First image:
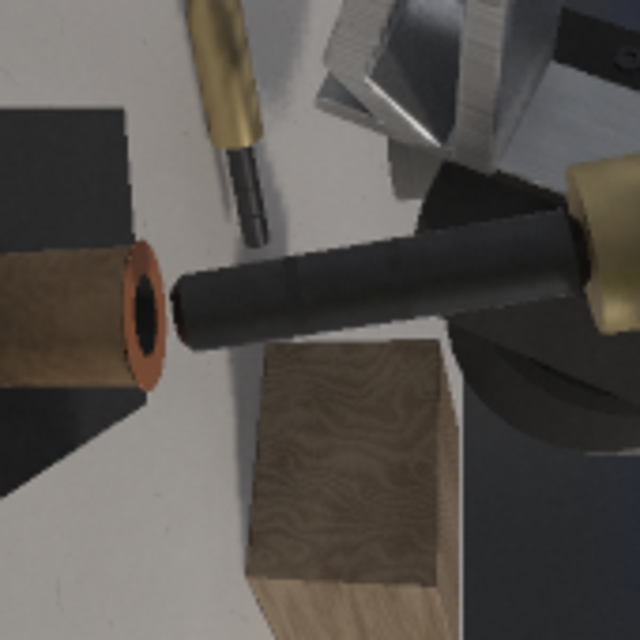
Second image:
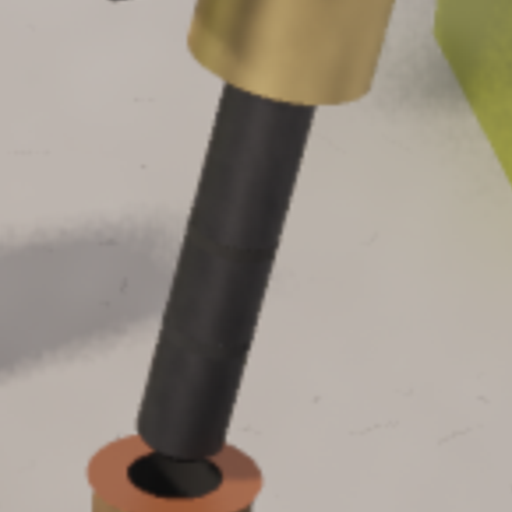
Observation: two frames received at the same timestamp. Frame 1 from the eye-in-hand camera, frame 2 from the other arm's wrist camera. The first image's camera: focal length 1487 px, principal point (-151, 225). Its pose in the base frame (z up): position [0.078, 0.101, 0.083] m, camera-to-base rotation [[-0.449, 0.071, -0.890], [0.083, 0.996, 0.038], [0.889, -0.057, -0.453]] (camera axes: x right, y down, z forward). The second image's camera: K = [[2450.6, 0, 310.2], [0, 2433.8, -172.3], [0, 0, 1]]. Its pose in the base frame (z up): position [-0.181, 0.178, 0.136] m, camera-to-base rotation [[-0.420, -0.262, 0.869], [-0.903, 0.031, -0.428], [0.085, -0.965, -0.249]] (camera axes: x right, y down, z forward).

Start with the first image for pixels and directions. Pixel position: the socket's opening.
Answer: (145, 315)

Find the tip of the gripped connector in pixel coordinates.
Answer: (176, 315)

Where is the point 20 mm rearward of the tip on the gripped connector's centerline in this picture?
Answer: (440, 272)

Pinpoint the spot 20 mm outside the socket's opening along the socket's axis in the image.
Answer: (407, 307)

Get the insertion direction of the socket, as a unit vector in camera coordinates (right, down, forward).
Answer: [-0.89, 0.06, 0.45]

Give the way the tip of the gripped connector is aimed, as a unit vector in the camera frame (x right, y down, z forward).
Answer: [-0.92, 0.18, 0.34]

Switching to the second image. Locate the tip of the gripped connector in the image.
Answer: (177, 444)

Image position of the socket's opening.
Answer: (174, 475)

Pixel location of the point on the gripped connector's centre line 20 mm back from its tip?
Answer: (244, 193)

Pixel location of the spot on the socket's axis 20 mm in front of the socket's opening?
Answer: (196, 212)

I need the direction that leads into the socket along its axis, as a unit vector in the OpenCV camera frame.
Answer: [-0.09, 0.96, 0.25]

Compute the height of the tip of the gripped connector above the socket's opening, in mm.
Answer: 2.5

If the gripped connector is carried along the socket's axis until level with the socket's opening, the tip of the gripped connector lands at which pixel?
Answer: (174, 476)

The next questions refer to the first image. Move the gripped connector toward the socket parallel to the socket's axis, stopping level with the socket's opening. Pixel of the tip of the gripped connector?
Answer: (146, 316)

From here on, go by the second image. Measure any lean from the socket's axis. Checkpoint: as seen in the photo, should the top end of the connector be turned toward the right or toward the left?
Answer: left

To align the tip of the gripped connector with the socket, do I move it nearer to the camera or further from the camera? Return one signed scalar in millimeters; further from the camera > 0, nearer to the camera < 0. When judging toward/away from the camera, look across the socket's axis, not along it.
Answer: 0.1

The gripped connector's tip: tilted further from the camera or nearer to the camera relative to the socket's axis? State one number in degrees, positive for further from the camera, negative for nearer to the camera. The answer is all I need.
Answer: 4

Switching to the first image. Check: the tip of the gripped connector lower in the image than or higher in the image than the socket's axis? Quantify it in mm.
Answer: 0.1 mm lower

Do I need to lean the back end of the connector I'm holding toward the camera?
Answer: Yes.

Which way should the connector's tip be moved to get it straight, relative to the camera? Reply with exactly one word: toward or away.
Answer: away
